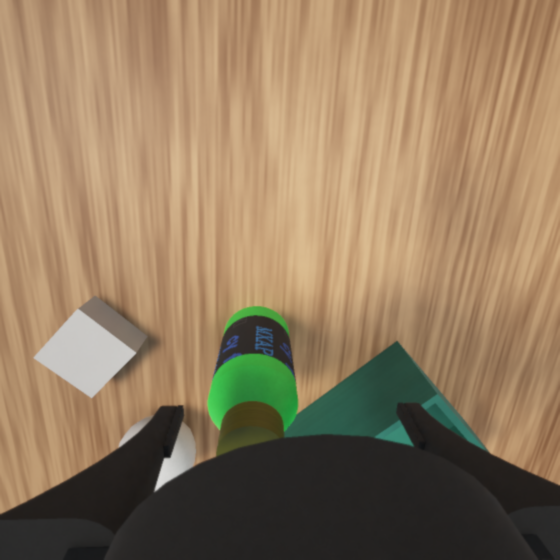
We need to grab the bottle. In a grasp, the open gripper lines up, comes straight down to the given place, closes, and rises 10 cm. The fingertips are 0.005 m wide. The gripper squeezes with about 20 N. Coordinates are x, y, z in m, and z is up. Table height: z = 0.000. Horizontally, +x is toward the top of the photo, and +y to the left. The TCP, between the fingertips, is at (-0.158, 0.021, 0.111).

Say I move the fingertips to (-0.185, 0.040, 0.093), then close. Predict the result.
It's held firmly, and lifts cleanly.

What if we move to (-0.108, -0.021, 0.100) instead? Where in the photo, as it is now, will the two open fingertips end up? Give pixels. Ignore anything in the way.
(303, 260) and (519, 262)

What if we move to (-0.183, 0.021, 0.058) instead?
(210, 381) and (355, 380)

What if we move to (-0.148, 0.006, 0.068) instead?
(236, 326) and (396, 326)

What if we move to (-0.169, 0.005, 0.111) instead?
(232, 433) and (436, 430)

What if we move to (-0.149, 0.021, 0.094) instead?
(192, 360) and (382, 359)

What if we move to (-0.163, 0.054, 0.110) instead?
(89, 422) and (302, 419)
